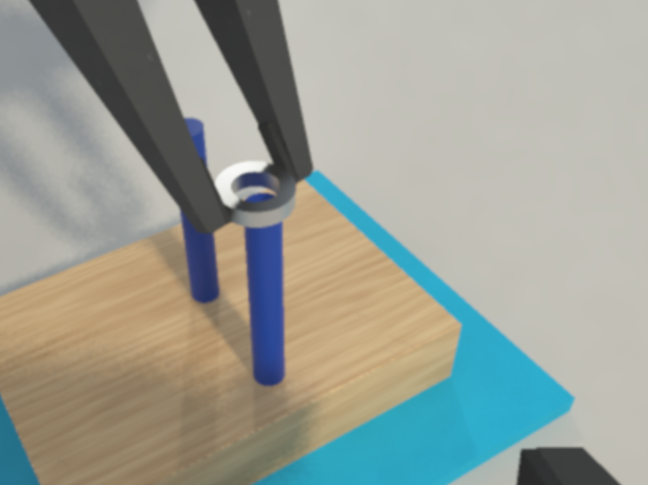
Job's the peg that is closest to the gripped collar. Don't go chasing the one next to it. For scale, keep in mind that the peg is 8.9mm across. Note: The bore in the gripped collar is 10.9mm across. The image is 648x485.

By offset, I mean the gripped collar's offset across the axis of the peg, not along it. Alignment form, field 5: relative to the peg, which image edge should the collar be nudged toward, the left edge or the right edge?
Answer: Right edge

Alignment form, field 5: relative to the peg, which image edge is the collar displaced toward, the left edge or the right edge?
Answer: Left edge

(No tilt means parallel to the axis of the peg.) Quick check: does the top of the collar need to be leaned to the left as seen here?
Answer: Yes.
